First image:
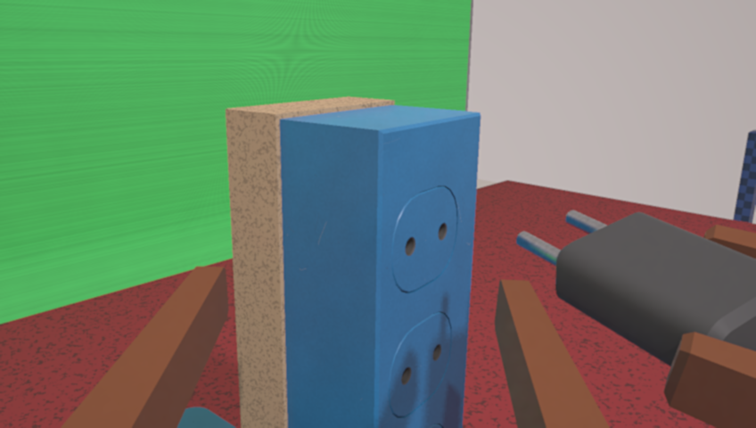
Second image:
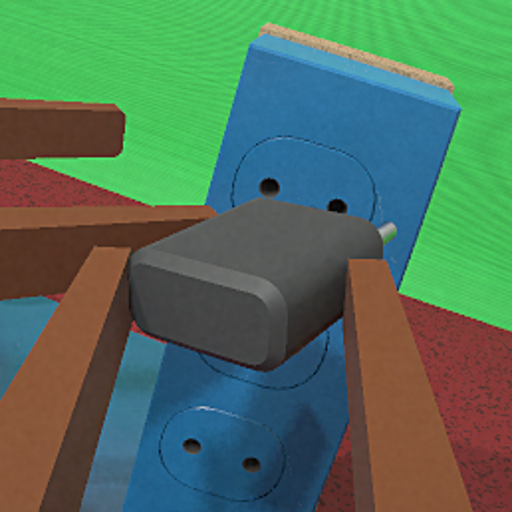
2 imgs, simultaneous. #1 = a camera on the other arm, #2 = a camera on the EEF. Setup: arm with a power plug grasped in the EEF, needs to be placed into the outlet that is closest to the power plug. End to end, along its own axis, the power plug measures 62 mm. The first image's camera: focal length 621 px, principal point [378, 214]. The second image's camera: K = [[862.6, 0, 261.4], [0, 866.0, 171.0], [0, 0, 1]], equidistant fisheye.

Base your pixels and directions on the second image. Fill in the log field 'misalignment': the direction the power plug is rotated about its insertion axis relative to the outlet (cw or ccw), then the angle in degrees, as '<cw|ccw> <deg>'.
ccw 13
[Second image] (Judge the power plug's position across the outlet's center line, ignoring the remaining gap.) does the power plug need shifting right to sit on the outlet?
no
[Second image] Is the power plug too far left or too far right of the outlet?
right
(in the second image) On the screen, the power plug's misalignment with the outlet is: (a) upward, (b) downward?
(a) upward
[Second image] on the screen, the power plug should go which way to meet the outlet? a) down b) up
a
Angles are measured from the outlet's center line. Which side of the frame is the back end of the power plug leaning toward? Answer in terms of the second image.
Left
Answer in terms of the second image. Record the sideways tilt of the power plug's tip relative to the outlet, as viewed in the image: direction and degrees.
Right, 24°
